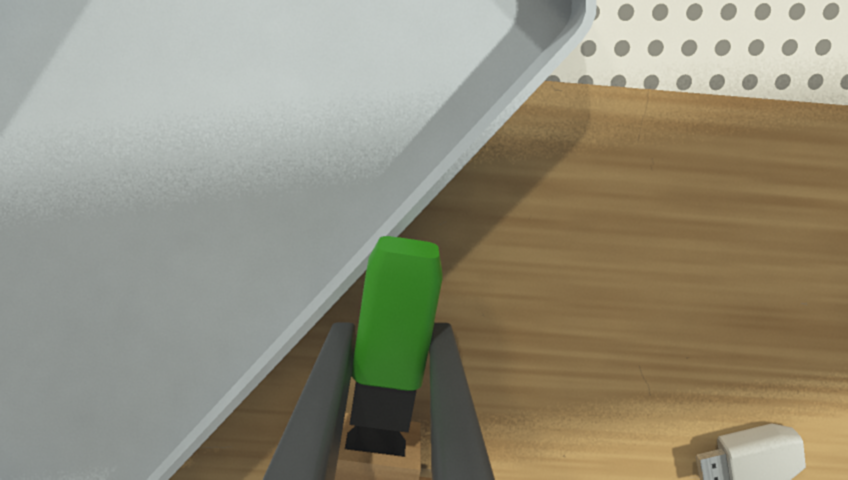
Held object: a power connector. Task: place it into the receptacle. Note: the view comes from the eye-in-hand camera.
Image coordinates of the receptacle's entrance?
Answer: (376, 439)
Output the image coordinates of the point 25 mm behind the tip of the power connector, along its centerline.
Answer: (392, 342)
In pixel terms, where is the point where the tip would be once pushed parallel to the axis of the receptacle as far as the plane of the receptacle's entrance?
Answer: (376, 439)
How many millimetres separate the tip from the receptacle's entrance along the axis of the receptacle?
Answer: 8 mm
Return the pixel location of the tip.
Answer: (380, 416)
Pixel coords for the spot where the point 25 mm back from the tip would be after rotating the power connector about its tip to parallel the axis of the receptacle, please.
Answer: (392, 342)
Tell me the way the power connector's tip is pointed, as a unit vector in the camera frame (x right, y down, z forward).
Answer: [-0.16, 0.92, 0.35]
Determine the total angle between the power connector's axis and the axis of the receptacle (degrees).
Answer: 0.0°
